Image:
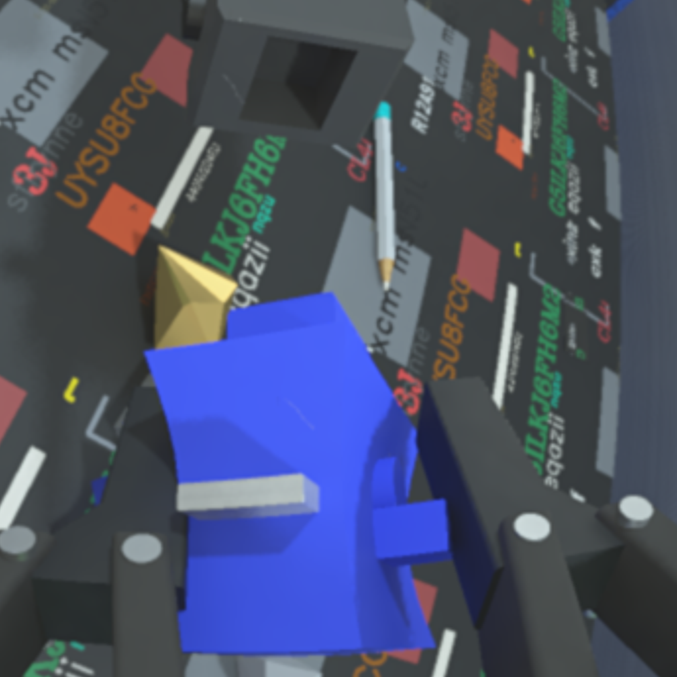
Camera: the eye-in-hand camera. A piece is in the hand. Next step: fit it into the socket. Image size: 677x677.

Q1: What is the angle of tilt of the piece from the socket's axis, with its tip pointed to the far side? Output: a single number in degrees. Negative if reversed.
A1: 0
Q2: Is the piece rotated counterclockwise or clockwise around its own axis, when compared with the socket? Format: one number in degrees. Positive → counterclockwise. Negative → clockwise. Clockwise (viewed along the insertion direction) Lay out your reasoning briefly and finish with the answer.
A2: Across its tip, its midline runs from (256, 337) to (350, 321)
Matched to the socket, that would run from (255, 325) to (349, 333)
So it's rolled about 35° counterclockwise
Final answer: 35
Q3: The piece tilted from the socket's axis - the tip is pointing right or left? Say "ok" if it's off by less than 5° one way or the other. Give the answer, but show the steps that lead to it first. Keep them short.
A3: Tip at (303, 329)
50 mm back along its center line: (310, 625)
If it were straight, that would be at (317, 625)
The difference has a component of 6.8 px left
At about 6.87 px/mm, that's 6.8 / 6.87 = 1.0 mm
Its rear end leans asin(1.0 / 50) = 1° that way, so its tip points right
Final answer: ok
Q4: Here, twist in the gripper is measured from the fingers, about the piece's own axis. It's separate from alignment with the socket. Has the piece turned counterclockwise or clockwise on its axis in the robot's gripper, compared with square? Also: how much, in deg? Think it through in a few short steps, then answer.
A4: Across its tip, its midline runs from (256, 337) to (350, 321)
Square in the fingers, that would run from (253, 329) to (351, 329)
So it's rolled about 23° counterclockwise
Final answer: 23° counterclockwise
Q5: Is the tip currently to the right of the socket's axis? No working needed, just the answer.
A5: No
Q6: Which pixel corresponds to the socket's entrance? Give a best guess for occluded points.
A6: (296, 86)
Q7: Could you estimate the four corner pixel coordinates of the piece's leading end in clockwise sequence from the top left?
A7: (231, 309), (332, 291), (366, 346), (278, 361)
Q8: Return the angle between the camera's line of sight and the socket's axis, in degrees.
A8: 47
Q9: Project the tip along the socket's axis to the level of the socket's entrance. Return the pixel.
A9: (286, 86)
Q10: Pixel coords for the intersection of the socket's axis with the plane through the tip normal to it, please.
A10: (315, 329)
